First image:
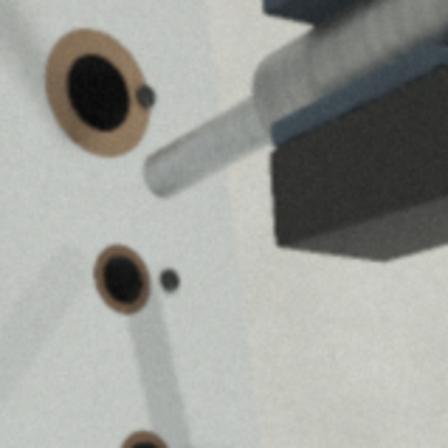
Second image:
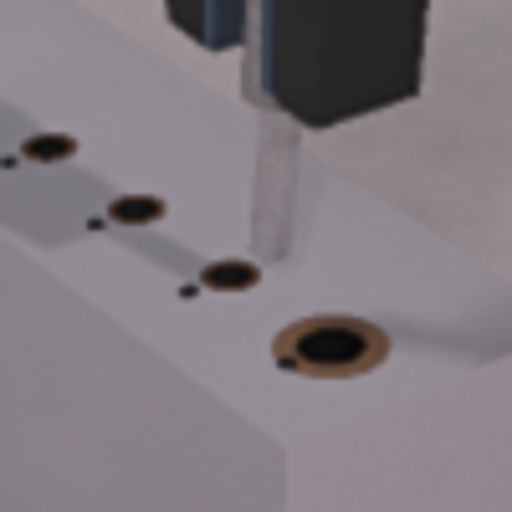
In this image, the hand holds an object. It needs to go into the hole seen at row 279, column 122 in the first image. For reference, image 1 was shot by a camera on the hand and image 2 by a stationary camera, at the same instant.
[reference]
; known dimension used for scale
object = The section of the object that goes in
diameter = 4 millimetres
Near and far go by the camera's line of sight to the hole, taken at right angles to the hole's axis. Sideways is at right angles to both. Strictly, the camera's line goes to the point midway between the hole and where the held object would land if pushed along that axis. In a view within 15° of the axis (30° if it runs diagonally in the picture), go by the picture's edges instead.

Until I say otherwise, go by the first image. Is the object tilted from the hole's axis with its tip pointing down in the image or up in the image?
down

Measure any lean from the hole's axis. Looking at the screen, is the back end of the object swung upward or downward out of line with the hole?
upward

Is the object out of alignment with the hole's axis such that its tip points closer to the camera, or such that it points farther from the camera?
farther

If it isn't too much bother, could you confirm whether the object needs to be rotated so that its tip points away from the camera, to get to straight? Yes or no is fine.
No
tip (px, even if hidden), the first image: (158, 178)
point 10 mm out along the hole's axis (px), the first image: (194, 247)
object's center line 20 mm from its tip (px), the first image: (309, 92)
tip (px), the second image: (270, 256)
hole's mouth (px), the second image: (230, 276)
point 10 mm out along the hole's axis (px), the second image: (231, 189)
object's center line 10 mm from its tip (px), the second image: (277, 166)
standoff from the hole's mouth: 5.9 mm
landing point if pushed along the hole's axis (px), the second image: (269, 307)
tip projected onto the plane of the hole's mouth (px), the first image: (116, 199)
